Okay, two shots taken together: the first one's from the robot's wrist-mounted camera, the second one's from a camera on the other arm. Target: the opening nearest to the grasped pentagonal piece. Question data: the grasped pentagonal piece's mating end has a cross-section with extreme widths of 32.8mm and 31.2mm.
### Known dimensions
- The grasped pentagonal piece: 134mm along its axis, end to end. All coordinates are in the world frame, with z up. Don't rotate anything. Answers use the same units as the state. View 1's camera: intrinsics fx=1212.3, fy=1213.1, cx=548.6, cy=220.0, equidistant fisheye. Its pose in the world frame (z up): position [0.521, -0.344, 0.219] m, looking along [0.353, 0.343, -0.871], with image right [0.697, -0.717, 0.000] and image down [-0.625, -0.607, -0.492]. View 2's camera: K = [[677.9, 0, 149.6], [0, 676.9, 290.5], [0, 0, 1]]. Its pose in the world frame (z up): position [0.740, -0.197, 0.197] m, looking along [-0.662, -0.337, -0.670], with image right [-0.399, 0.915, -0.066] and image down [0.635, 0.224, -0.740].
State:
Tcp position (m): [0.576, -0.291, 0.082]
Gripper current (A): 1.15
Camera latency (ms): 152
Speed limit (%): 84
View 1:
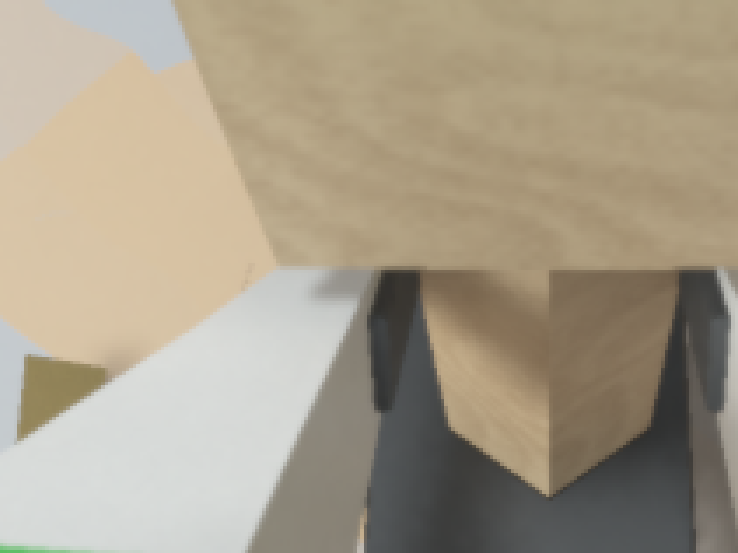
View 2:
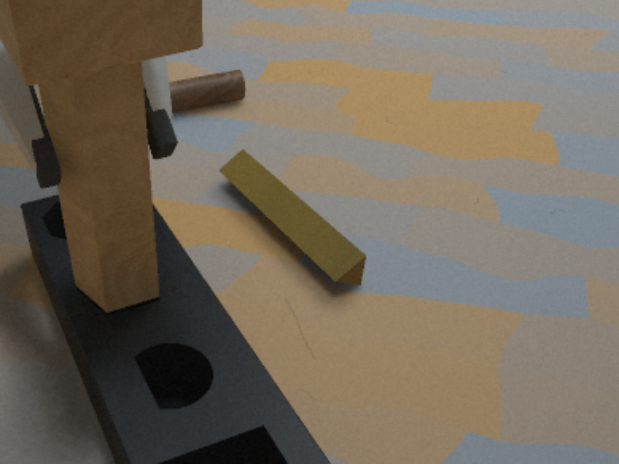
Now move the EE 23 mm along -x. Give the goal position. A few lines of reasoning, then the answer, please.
Now at [0.576, -0.291, 0.082]
Move by [-0.023, 0.000, 0.000]
x: 0.576 - 0.023 = 0.553
y: -0.291 + 0.000 = -0.291
z: 0.082 + 0.000 = 0.082
=> [0.553, -0.291, 0.082]

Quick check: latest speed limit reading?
84%

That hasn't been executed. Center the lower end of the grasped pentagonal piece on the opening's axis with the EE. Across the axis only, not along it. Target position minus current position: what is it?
[0.000, 0.000, 0.000]
